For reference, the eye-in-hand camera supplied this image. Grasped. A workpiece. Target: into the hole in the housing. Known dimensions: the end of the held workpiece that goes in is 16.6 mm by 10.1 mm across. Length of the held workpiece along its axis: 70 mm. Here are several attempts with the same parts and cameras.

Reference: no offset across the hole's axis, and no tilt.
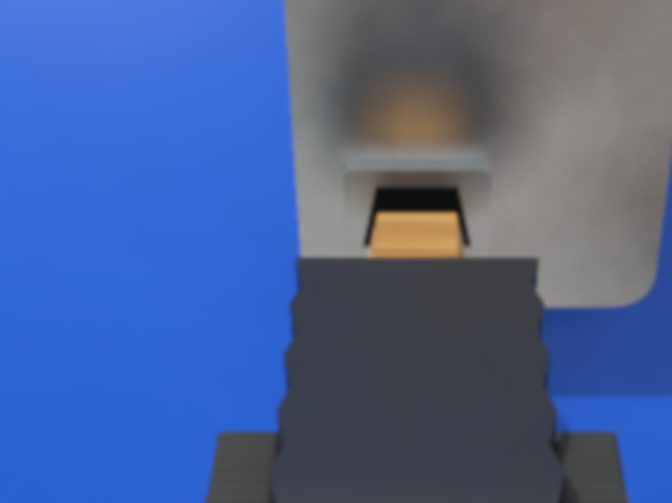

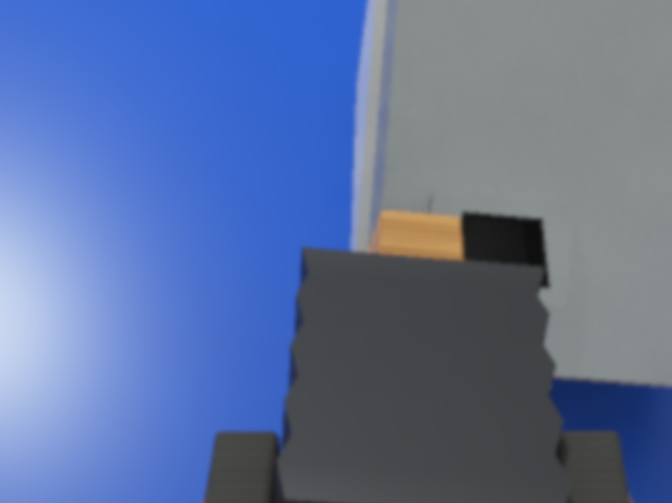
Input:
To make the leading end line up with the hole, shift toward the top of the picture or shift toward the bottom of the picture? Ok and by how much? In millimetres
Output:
1.5 mm down
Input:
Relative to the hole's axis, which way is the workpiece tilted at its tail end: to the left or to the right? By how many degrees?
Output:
5° left
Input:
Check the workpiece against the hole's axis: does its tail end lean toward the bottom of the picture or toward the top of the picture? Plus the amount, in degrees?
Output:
33° down
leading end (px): (417, 239)
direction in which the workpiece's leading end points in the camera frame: [0.00, -0.67, 0.75]

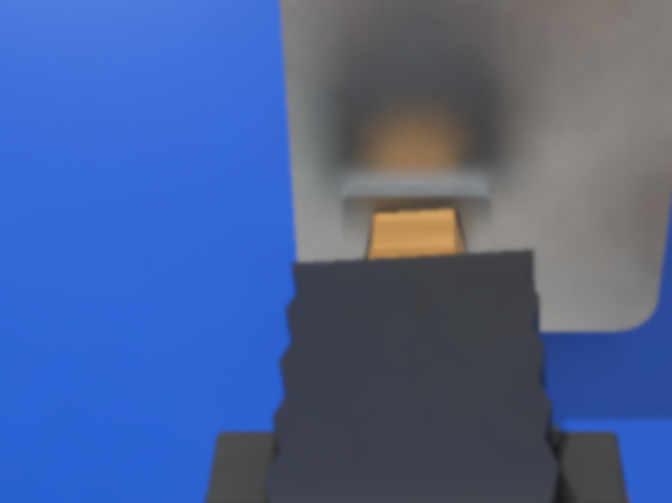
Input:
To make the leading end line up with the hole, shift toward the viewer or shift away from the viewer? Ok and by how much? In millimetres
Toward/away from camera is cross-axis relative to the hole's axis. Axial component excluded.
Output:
1.8 mm away
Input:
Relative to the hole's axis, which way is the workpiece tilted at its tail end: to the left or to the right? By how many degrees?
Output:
0°
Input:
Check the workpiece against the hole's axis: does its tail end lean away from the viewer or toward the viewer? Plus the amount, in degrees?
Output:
0°
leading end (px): (416, 238)
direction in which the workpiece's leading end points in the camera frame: [0.00, -0.67, 0.74]

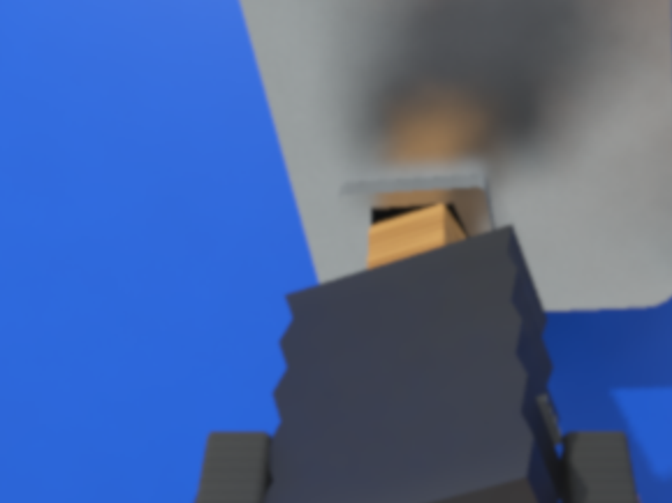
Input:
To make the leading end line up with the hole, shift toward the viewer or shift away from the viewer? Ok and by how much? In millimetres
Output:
0.1 mm toward
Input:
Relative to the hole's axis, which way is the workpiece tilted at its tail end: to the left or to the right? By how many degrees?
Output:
6° right
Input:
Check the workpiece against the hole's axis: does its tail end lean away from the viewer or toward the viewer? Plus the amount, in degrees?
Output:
7° toward
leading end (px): (417, 239)
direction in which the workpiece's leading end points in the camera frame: [0.00, -0.67, 0.75]

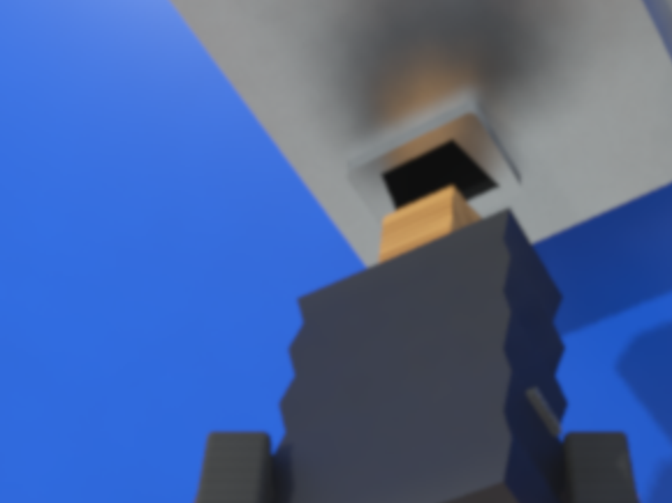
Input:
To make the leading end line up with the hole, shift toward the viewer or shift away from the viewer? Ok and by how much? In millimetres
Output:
3.1 mm toward
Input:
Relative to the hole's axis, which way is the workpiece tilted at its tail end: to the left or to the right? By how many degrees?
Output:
0°
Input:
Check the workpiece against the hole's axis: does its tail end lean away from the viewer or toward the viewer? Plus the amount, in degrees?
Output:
0°
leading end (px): (433, 224)
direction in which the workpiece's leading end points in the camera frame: [0.04, -0.71, 0.71]

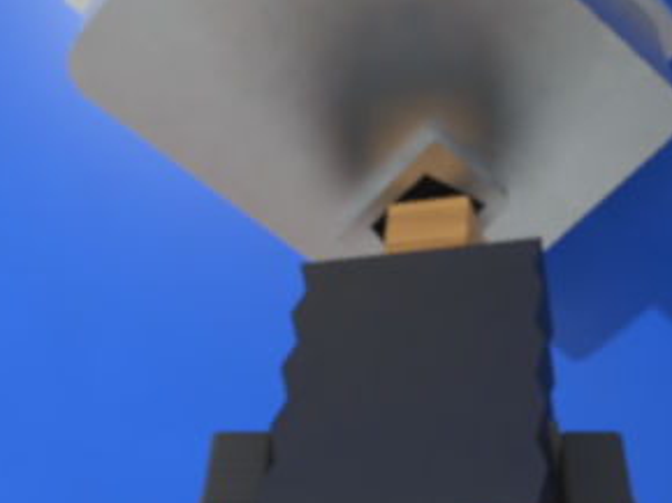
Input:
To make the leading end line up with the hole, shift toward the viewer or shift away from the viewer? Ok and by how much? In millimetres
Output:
0.4 mm away
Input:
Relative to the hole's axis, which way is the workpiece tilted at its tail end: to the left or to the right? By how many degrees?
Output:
3° left
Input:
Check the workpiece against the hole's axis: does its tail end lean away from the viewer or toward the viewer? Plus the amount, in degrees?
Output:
3° away
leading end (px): (433, 226)
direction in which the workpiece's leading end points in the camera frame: [0.05, -0.70, 0.71]

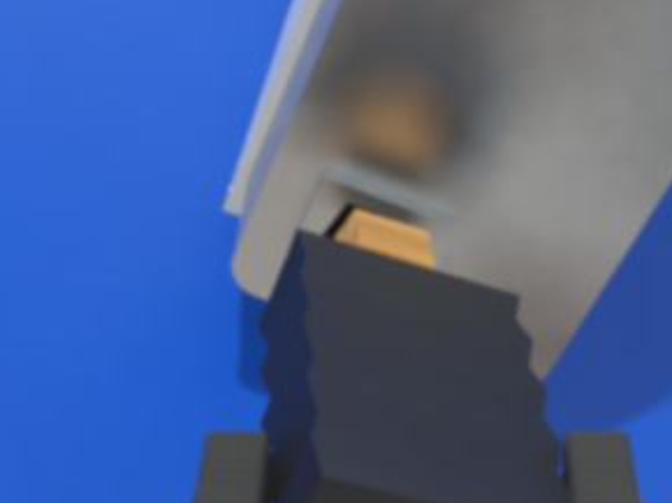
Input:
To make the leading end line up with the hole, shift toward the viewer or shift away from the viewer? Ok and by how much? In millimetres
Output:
4.7 mm away
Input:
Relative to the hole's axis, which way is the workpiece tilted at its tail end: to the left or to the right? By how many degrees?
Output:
6° right
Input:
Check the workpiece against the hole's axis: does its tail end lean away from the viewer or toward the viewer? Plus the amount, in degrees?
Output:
1° toward
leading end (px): (379, 245)
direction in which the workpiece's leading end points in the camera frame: [-0.10, -0.65, 0.75]

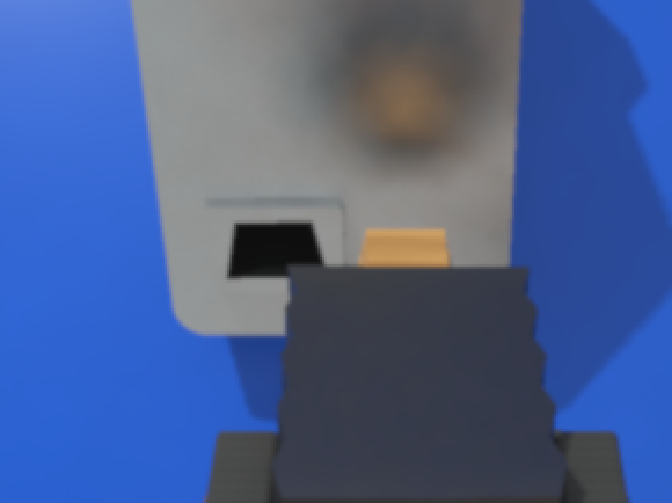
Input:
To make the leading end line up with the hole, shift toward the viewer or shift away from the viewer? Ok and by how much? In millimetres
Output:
10.1 mm away
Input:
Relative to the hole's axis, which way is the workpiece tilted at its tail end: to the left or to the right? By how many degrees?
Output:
1° right
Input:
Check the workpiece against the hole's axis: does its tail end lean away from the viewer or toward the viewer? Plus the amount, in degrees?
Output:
2° toward
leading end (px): (405, 256)
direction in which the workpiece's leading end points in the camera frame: [-0.03, -0.62, 0.78]
